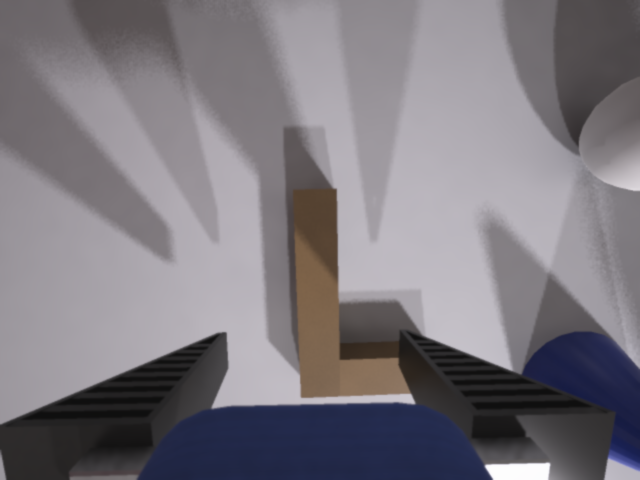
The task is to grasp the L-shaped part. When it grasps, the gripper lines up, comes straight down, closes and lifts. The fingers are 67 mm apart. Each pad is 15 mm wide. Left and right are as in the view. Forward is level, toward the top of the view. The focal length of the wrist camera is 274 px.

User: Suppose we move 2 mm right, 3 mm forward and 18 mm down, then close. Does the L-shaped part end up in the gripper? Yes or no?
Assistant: Yes

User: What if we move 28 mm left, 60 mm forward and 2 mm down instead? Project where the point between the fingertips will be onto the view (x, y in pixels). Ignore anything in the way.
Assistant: (235, 193)

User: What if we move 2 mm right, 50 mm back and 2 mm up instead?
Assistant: (318, 465)

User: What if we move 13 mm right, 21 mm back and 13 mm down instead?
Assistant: (343, 376)
